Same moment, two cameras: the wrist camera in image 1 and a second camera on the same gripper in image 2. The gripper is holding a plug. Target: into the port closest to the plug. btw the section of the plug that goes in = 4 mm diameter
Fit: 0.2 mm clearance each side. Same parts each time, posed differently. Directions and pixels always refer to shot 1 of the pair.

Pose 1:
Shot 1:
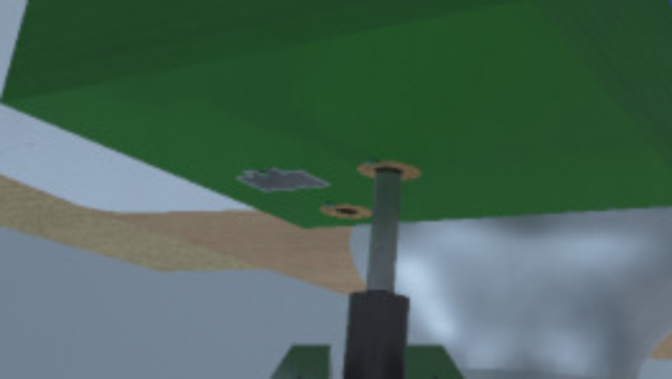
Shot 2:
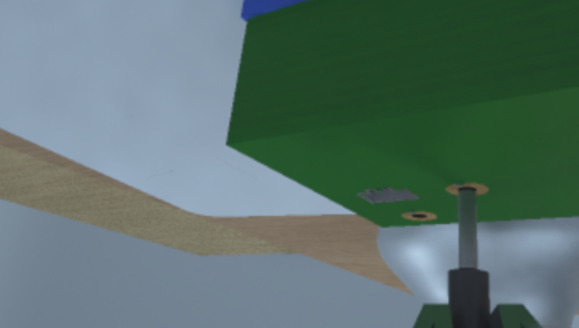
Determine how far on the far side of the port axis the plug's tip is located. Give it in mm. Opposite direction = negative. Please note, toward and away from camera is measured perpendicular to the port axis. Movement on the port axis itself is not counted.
0.0

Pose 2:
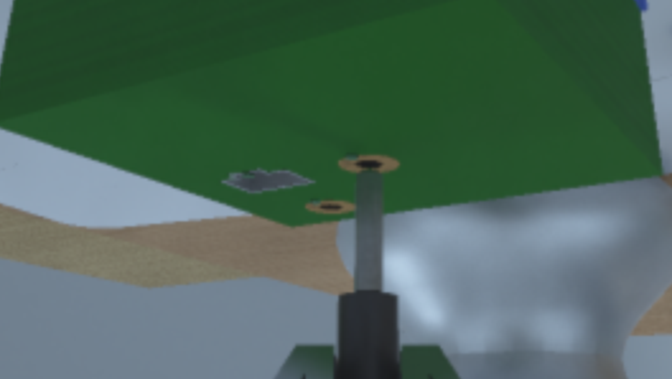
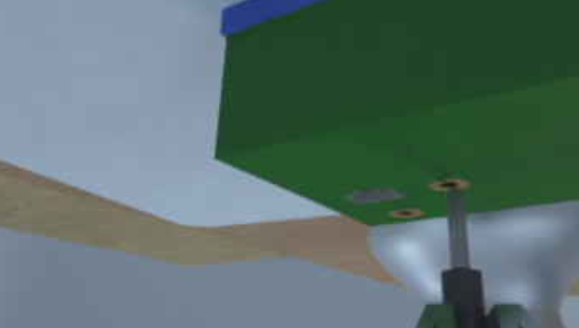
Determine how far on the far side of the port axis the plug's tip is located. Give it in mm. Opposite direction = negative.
-4.8

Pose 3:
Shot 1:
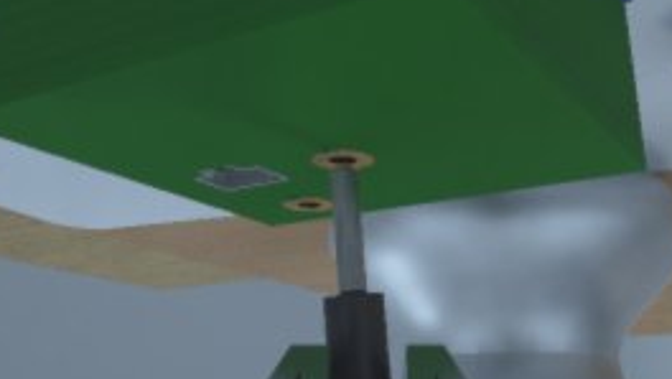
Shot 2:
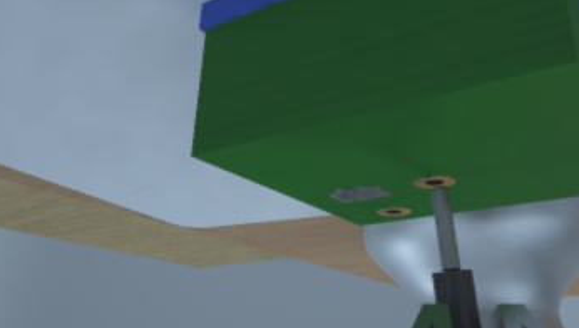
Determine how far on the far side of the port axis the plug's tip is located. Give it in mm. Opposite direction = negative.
-3.7

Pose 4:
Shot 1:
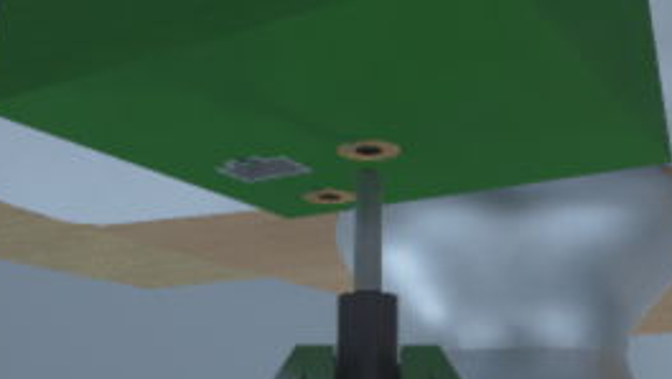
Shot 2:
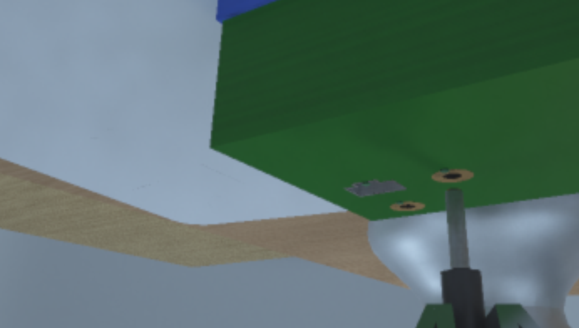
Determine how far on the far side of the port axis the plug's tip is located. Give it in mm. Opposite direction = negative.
0.0
